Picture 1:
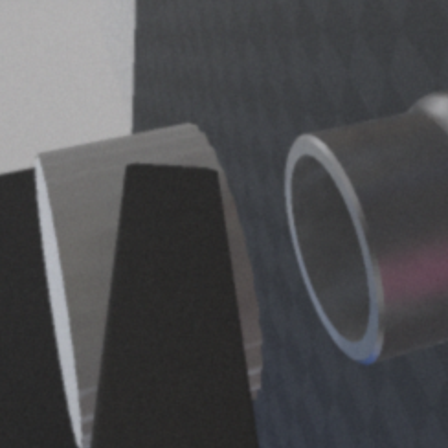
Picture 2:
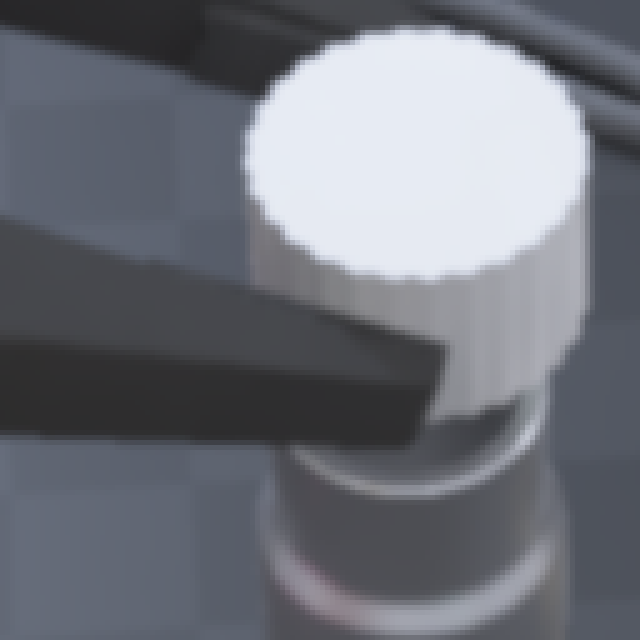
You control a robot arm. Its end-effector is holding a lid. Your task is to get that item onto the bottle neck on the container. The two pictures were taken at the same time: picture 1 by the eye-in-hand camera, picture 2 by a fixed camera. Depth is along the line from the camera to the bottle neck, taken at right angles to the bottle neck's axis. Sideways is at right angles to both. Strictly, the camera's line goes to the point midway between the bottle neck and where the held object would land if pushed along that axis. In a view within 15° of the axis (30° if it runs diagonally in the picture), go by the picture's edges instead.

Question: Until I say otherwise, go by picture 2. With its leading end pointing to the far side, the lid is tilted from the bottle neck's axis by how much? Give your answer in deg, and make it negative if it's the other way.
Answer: 0
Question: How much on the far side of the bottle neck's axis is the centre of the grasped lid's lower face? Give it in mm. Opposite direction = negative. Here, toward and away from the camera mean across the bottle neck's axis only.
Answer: -1.8
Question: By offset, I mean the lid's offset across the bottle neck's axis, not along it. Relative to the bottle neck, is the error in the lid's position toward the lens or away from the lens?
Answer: Toward the lens
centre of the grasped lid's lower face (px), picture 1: (214, 254)
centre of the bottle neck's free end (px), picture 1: (326, 245)
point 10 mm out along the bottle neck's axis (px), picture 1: (260, 261)
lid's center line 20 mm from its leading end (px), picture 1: (70, 289)
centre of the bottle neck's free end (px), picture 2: (407, 383)
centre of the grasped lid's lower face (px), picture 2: (420, 294)
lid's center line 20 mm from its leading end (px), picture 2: (417, 164)
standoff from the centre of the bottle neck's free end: 16.4 mm
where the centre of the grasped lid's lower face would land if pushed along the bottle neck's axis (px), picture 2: (422, 395)
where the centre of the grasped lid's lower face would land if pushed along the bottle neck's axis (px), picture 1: (324, 227)
